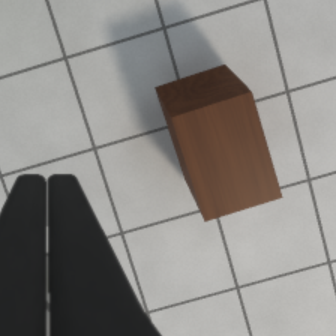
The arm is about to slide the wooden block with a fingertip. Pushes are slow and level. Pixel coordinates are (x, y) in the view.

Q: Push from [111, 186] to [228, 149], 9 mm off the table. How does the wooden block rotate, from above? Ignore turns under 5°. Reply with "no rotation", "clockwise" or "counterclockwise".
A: counterclockwise
